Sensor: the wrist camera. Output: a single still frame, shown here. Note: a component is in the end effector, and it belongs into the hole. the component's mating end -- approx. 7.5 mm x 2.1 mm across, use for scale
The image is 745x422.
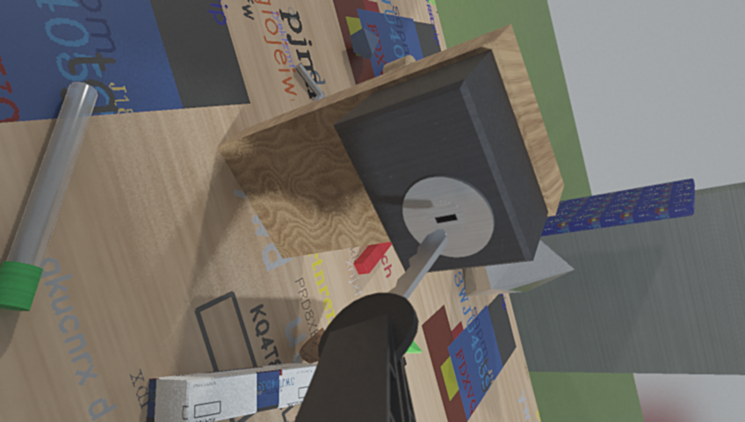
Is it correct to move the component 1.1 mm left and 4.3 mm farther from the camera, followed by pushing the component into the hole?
Not yet. Swing the component's rear end 5° right and 15° closer to the camera, pivoting on its tip. Roll it 3° counterclockwise, as seen from its rear end. Then make that move, and guide it straight in.
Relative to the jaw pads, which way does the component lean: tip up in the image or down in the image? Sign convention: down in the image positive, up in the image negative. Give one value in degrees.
-10
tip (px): (442, 232)
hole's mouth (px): (446, 218)
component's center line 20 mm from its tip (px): (409, 276)
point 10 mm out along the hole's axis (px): (436, 234)
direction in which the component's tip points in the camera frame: [0.56, -0.63, 0.54]
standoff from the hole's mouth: 12.5 mm
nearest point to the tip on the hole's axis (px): (434, 239)
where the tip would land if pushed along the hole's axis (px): (454, 211)
